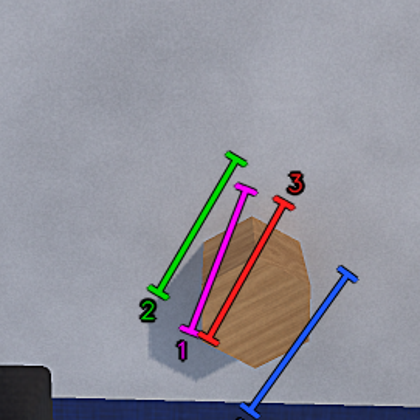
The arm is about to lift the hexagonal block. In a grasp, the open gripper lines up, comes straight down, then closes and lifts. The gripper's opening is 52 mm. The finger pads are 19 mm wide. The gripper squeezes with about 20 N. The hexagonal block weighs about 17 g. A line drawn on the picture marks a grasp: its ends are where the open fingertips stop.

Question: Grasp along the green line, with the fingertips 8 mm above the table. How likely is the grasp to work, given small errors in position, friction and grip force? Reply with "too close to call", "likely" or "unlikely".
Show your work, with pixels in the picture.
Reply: Open fingertips: (158, 292) and (236, 159)
Way in: clear.
The fingers overlap it by 24 mm from their tips.
They meet a corner or a slope.
That's too steep for friction to hold.
Answer: unlikely
